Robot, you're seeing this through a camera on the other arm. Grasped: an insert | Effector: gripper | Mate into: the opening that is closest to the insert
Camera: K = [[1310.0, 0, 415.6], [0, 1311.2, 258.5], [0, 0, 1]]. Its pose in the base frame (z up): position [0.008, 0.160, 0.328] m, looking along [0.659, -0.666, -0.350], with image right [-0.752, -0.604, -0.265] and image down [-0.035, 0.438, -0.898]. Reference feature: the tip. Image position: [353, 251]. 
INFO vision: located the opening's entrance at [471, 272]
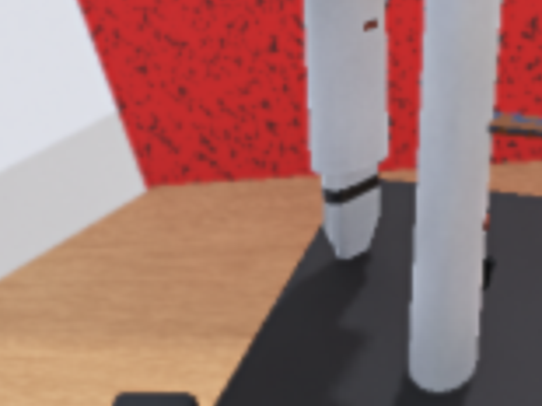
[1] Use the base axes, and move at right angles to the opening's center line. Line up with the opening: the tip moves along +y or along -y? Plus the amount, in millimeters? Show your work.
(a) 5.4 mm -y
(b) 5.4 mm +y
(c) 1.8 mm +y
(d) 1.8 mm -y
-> Move right ≈ 13.6 mm, along [-0.75, -0.59, -0.30]
Move farther from the camera ≈ -3.3 mm, along [0.59, -0.80, 0.08]
y: 13.6 × -0.59 + -3.3 × -0.8 = -5.4 mm
Answer: a
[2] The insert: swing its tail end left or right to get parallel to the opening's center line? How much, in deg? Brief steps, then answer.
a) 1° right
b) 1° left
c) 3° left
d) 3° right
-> Tip at [353, 251]
20 mm back along its center line: [347, 82]
If it were straight, that would be at [356, 85]
The difference has a component of 9.4 px left
At about 9.21 px/mm, that's 9.4 / 9.21 = 1.0 mm
Its tail end leans asin(1.0 / 20) = 3° that way, so its tip points right
Answer: d
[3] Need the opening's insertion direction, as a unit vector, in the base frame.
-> [0.29, 0.12, -0.95]
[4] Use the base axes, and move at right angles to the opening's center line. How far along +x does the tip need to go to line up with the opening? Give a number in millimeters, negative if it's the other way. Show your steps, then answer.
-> Move right ≈ 13.6 mm, along [-0.75, -0.59, -0.30]
Move farther from the camera ≈ -3.3 mm, along [0.59, -0.80, 0.08]
x: 13.6 × -0.75 + -3.3 × 0.59 = -12.1 mm
Answer: -12.1
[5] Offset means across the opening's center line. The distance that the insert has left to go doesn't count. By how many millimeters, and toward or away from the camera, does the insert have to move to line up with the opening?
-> 3.3 mm toward the camera.
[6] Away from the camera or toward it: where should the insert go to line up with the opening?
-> Toward it
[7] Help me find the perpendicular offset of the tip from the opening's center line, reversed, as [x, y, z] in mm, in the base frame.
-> [-12.2, -5.3, -4.4]
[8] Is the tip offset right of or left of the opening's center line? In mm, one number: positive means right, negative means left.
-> -13.6
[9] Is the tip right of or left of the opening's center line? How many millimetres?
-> 13.6 mm left
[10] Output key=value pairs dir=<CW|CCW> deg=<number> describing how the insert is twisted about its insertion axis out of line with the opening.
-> dir=CW deg=24
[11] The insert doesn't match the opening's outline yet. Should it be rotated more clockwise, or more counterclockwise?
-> It should be rotated more counterclockwise.
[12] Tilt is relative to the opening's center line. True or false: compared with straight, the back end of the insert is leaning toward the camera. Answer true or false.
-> false
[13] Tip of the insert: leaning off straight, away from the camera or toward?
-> Toward
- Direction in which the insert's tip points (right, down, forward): [0.01, 0.92, 0.39]
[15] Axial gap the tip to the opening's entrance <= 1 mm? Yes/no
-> Yes
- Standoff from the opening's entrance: 0.2 mm
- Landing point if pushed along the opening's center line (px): [353, 253]
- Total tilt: 4°
